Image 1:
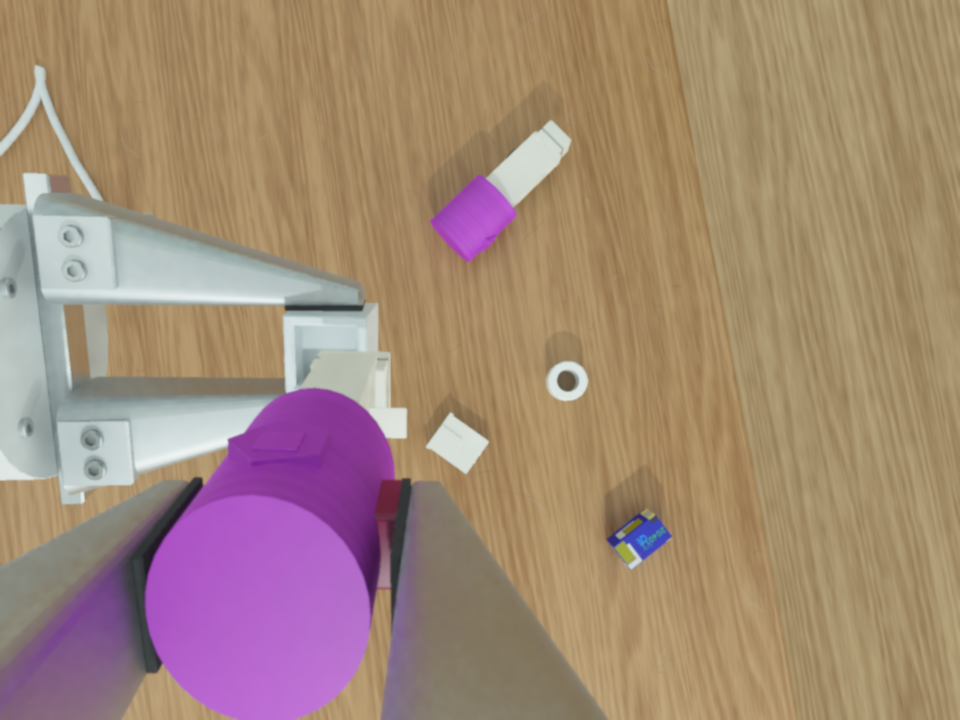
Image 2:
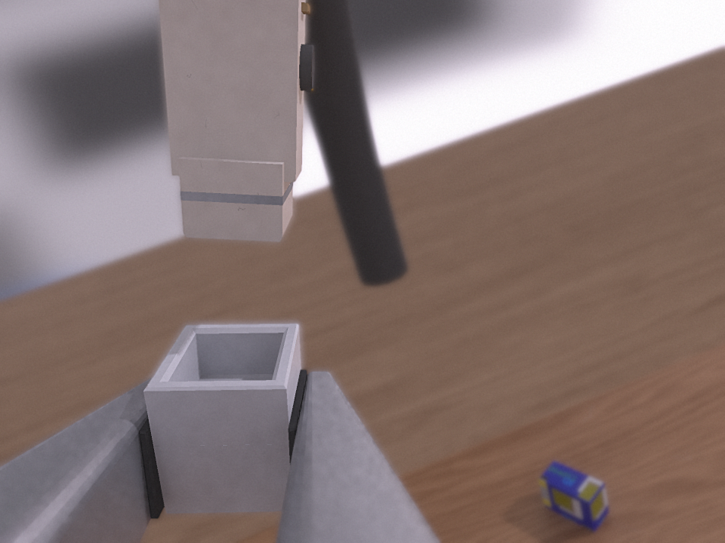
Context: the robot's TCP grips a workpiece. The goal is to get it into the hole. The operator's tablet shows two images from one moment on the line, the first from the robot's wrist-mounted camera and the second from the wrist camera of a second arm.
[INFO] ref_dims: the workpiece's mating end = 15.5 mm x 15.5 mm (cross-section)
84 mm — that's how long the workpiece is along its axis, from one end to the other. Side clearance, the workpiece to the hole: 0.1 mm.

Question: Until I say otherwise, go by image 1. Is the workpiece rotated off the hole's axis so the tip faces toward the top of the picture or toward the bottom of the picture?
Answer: up
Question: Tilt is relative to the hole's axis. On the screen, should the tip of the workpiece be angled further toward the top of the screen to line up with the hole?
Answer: No
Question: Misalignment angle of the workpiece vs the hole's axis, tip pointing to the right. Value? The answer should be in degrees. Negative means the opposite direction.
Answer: -1
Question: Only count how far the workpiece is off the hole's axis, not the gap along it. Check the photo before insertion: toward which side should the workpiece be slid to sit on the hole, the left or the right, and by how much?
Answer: The left, 10.5 mm
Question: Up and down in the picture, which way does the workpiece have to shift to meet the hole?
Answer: Up
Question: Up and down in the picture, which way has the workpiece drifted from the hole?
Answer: Down
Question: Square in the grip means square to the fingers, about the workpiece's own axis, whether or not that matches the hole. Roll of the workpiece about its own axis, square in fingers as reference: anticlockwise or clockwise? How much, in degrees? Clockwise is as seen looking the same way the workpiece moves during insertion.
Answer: 1° clockwise
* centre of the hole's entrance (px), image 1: (325, 356)
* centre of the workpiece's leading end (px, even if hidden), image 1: (356, 382)
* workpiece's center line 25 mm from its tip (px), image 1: (339, 423)
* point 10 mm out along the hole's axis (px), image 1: (317, 366)
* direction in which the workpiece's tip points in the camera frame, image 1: [-0.04, -0.29, 0.96]
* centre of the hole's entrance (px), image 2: (230, 351)
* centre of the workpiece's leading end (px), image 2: (242, 227)
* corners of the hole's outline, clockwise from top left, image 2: (195, 330), (283, 328), (271, 377), (166, 378)
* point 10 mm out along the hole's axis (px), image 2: (224, 296)
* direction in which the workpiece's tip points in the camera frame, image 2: [-0.06, 0.94, 0.34]
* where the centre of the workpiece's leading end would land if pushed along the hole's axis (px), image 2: (251, 322)
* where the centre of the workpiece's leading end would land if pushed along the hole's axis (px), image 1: (367, 364)
